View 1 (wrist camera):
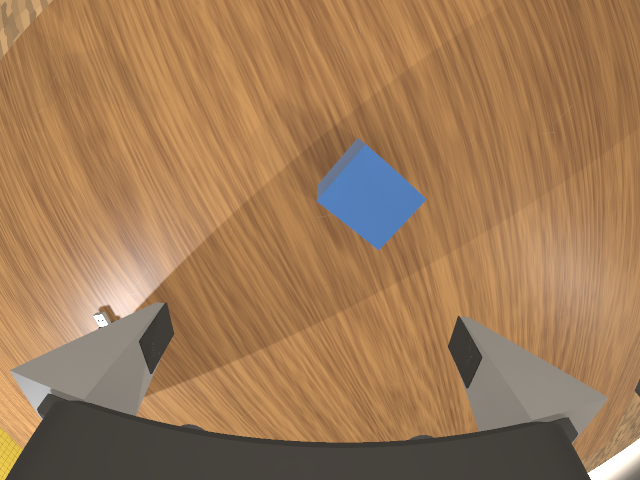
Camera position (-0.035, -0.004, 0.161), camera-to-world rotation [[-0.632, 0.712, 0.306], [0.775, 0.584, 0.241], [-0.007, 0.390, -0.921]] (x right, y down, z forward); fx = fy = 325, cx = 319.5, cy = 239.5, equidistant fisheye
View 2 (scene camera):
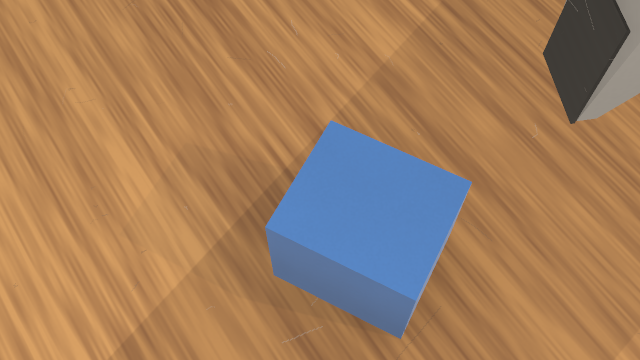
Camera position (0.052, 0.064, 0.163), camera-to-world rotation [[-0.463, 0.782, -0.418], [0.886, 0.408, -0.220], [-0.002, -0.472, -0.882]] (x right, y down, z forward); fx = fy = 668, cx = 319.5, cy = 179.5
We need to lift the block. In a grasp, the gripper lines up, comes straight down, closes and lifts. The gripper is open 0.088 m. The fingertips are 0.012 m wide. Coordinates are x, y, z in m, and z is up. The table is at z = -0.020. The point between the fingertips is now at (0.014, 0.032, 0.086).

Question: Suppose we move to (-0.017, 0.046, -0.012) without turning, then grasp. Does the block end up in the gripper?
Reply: Yes.

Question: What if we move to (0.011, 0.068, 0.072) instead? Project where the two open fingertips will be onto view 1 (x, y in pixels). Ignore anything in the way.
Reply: (272, 345) and (495, 344)

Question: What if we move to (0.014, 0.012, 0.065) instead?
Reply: (149, 252) and (396, 265)

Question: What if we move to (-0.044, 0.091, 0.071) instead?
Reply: (429, 274) and (603, 275)

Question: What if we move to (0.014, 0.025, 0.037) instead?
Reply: (201, 242) and (404, 252)
